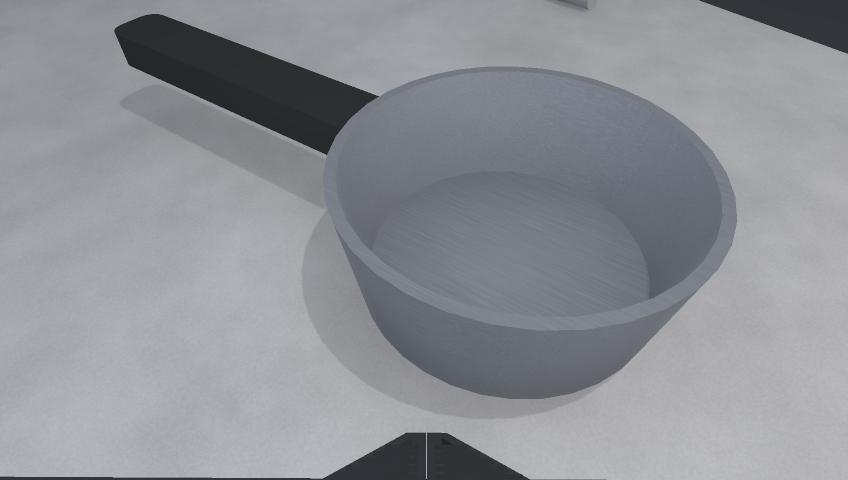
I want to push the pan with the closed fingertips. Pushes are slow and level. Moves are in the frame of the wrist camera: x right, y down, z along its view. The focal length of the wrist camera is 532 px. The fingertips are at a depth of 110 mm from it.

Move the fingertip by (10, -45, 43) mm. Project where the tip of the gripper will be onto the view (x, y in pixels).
(462, 228)

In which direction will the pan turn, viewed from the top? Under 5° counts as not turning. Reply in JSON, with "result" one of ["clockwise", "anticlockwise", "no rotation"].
{"result": "no rotation"}

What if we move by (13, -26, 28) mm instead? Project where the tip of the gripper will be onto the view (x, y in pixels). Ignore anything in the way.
(477, 301)

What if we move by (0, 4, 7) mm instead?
(426, 448)

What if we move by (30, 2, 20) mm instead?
(549, 418)
